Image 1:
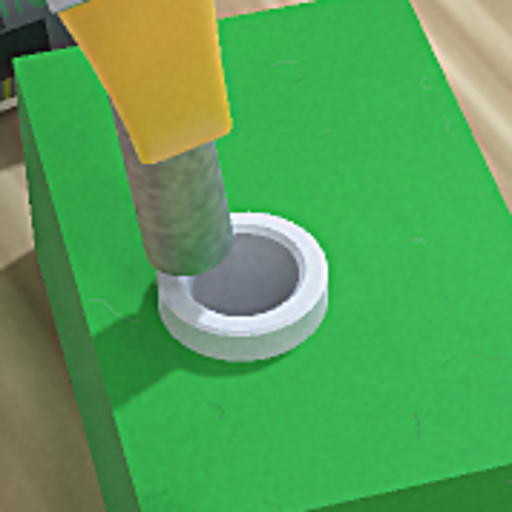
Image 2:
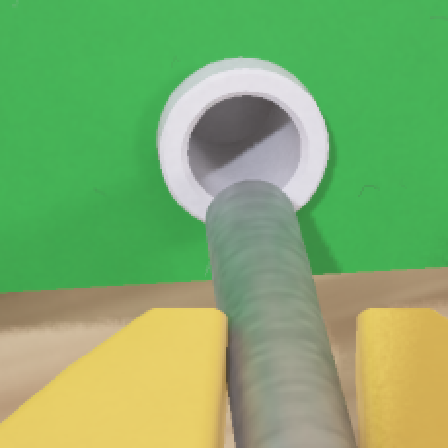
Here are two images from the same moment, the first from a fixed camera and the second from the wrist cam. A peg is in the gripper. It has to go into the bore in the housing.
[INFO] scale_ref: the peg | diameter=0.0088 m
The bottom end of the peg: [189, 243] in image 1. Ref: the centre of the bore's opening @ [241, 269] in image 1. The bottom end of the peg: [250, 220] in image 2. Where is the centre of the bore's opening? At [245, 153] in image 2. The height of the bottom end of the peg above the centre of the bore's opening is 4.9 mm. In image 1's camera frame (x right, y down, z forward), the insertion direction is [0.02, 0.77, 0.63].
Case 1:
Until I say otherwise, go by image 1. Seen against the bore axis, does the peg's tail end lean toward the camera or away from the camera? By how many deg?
Away, 1 degree
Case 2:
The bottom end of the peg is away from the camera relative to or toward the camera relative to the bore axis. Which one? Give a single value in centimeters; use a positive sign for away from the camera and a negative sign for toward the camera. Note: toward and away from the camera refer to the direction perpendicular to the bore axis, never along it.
-0.1
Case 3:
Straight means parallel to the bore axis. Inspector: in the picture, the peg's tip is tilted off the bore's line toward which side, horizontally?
Right
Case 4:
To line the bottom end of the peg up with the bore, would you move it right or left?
Right
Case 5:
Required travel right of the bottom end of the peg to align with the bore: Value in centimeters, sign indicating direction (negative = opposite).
0.5
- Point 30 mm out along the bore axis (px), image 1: [230, 39]
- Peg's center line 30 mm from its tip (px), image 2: [288, 412]
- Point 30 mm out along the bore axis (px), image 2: [295, 288]
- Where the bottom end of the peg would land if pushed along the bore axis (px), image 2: [244, 201]
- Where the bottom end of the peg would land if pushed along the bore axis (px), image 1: [191, 279]
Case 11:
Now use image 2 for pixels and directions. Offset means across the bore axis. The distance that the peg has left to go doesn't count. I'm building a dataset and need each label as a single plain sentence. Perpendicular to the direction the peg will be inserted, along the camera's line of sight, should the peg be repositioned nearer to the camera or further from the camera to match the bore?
It should be repositioned nearer to the camera.
